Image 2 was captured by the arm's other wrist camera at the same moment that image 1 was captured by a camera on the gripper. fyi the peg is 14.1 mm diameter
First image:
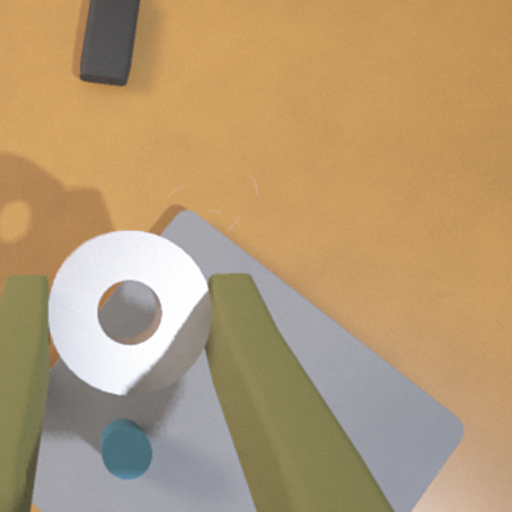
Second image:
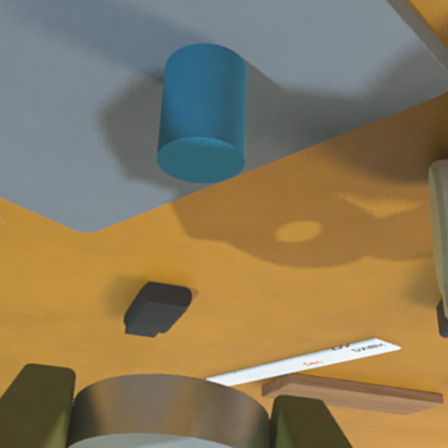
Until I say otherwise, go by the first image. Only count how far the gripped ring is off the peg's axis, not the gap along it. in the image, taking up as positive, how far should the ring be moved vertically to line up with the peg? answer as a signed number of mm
-38.4 mm
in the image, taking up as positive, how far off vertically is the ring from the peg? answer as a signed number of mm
+38.4 mm
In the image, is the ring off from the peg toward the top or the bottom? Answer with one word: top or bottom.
top
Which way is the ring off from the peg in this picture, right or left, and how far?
Left, 1.3 mm
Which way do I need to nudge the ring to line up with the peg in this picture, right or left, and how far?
Right, 1.3 mm
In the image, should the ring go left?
No
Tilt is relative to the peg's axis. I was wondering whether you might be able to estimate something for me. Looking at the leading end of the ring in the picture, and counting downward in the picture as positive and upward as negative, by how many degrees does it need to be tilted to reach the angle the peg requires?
+10°
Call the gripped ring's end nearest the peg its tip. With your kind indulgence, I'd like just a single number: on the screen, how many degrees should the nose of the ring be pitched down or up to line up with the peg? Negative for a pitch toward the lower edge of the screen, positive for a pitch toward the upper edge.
-10°
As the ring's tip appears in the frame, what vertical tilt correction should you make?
Tip tilted down
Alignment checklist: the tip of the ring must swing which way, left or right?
right
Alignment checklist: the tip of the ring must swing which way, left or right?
right
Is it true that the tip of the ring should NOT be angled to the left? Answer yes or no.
yes
